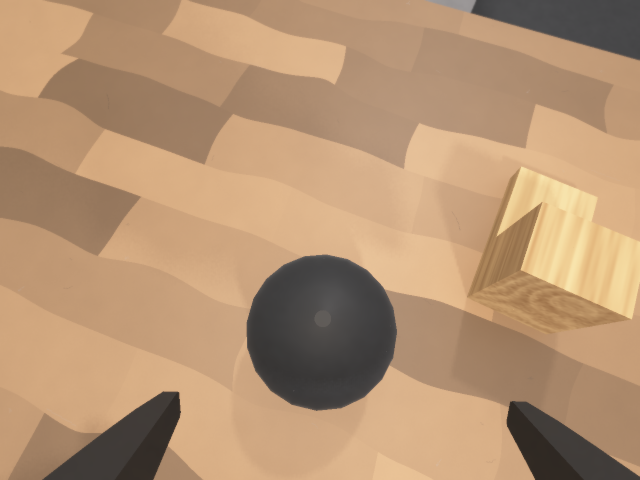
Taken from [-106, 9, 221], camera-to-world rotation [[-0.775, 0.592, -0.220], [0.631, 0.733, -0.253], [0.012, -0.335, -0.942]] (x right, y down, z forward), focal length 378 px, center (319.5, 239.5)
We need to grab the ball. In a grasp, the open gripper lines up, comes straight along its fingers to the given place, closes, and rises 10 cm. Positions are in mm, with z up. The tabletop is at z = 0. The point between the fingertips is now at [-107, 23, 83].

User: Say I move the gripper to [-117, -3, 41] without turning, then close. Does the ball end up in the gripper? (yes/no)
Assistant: yes

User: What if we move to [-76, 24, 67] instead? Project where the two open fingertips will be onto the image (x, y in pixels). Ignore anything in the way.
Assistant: [123, 460] and [431, 469]

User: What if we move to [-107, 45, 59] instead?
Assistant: [232, 446] and [521, 454]
